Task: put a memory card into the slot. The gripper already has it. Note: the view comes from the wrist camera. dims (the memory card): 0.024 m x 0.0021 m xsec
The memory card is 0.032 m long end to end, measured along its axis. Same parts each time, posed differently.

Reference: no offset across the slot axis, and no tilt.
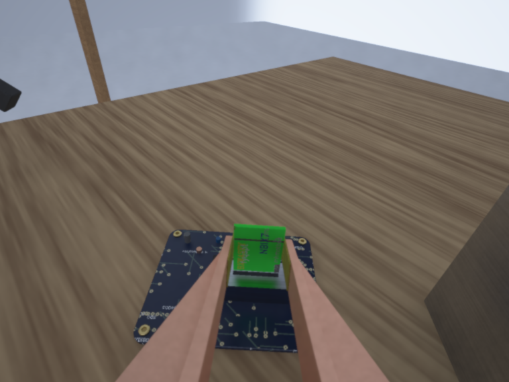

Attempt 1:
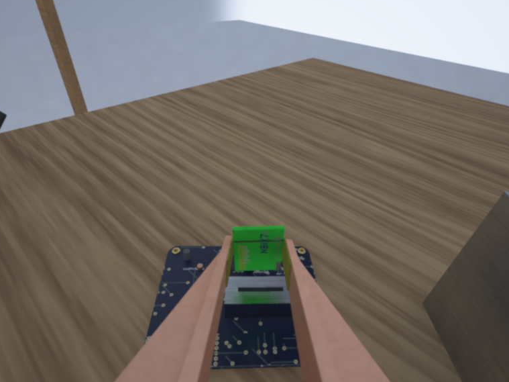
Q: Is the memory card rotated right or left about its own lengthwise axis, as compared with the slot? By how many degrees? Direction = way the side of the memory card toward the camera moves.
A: 0°

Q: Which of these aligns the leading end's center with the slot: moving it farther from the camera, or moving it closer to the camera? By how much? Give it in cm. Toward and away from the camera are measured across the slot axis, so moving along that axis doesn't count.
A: 0.54 cm closer

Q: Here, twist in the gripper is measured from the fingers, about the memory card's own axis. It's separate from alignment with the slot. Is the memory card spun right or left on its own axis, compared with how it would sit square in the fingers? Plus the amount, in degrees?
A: 4° right
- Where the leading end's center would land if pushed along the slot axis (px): [256, 280]
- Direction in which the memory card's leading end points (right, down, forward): [-0.01, 0.76, 0.65]

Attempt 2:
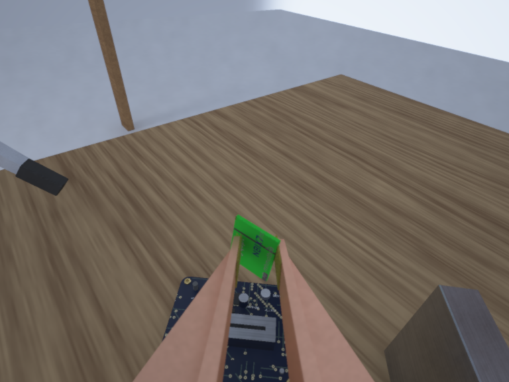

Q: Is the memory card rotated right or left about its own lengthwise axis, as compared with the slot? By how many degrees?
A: 29° left

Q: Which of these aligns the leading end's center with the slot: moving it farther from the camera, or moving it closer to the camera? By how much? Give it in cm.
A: 0.01 cm closer

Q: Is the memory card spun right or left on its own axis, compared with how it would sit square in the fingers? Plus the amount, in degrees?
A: 32° left
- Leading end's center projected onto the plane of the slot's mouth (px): [244, 326]
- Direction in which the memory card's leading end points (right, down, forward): [-0.16, 0.75, 0.65]

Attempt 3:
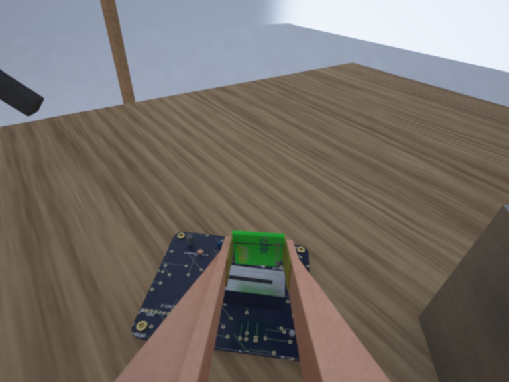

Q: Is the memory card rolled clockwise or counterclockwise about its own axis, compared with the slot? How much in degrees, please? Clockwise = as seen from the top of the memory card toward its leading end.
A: 2° counterclockwise

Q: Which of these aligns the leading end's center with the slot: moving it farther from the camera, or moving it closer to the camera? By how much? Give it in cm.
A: 0.30 cm closer

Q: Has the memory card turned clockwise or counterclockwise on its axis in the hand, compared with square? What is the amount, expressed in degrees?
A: 2° clockwise
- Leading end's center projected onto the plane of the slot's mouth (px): [257, 275]
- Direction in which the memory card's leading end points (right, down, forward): [0.00, 0.62, 0.79]

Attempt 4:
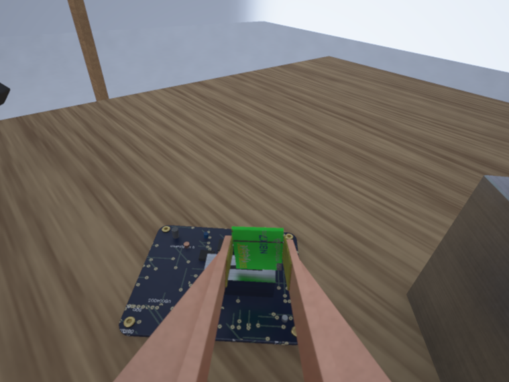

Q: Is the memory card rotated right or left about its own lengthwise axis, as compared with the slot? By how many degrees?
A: 2° left

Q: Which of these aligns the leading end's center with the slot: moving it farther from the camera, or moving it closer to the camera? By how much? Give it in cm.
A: 0.22 cm farther

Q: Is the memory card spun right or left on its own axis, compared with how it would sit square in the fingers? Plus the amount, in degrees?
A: 2° left
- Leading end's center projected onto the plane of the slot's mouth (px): [258, 272]
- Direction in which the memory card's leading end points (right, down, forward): [0.02, 0.74, 0.67]

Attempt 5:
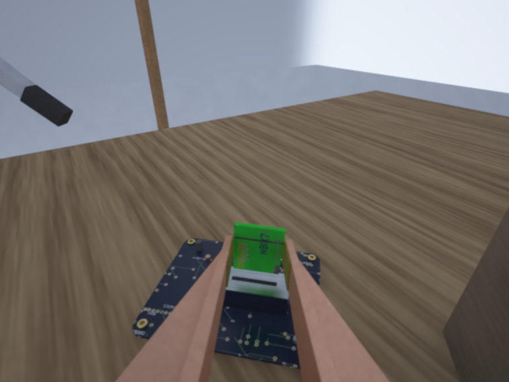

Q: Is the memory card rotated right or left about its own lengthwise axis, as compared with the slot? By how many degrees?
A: 4° right

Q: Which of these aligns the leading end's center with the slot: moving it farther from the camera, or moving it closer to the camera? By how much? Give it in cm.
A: 0.14 cm closer

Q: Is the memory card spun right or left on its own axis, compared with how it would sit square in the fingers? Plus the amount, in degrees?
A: 5° left
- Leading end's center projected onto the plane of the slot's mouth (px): [256, 278]
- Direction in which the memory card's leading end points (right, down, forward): [-0.06, 0.79, 0.61]

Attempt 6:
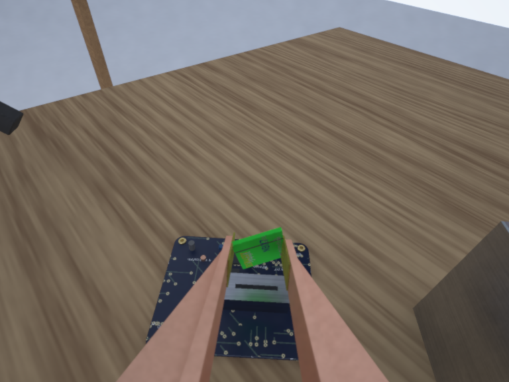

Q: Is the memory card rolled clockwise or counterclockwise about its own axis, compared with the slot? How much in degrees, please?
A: 17° counterclockwise

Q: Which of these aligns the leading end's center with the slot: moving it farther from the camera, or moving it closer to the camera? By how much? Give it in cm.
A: 0.59 cm closer

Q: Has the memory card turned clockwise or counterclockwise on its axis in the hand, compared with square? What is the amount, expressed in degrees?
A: 18° counterclockwise
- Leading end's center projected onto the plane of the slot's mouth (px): [261, 278]
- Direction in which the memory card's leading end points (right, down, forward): [0.12, 0.55, 0.83]

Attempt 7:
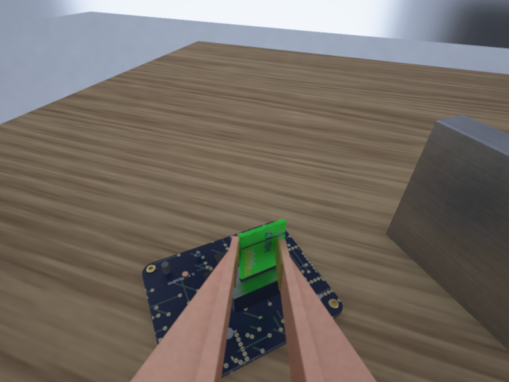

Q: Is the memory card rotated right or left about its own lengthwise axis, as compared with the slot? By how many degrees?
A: 0°

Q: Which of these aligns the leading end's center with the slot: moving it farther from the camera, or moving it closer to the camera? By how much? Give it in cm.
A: 0.00 cm

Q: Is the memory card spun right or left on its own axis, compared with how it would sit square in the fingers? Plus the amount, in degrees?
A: 28° right
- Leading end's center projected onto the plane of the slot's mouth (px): [260, 272]
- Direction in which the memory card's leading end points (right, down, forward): [-0.03, 0.78, 0.63]
